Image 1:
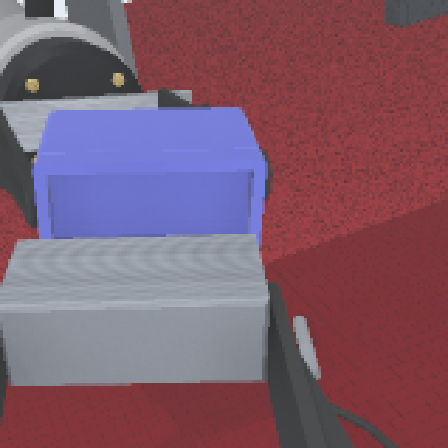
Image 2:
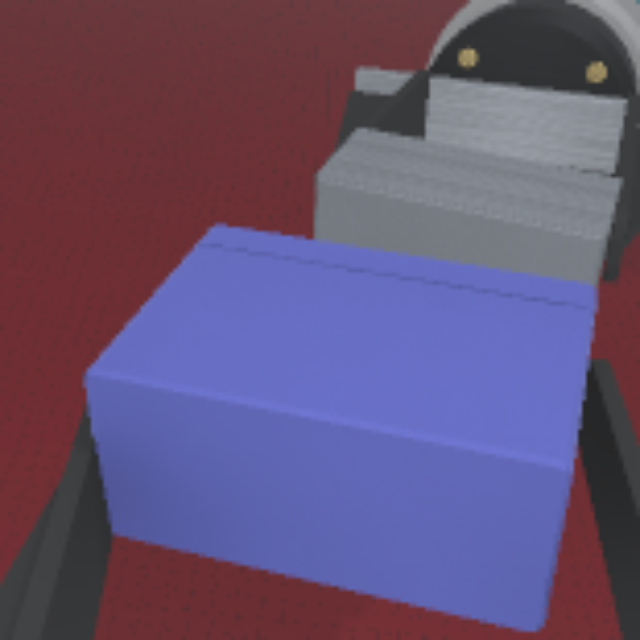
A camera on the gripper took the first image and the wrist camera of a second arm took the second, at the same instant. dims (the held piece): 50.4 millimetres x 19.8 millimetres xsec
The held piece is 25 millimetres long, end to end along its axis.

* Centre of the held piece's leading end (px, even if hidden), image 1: [138, 273]
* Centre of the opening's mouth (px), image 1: [150, 209]
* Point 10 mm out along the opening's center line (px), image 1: [151, 228]
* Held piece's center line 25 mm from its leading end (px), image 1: [133, 346]
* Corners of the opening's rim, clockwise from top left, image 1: [46, 174], [253, 170], [248, 242], [52, 247]
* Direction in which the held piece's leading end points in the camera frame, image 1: [0.02, -0.51, 0.86]
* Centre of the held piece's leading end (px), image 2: [448, 256]
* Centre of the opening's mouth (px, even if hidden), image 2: [391, 331]
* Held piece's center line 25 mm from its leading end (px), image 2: [480, 198]
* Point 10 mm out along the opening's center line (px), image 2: [406, 297]
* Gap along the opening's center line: 28 mm
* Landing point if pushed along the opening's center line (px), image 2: [413, 342]
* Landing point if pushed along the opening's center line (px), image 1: [136, 215]
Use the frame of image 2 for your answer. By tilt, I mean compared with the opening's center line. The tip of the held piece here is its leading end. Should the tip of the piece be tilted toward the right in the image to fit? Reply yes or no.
yes
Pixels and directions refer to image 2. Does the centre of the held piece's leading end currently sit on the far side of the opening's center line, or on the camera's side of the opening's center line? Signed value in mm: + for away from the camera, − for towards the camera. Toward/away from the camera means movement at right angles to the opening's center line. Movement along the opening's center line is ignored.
0
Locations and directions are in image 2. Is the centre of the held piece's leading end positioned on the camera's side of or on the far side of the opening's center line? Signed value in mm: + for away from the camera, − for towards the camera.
0
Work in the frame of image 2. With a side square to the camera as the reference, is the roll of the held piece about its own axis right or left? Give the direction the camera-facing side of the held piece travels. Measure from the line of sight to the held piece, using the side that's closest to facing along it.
Left
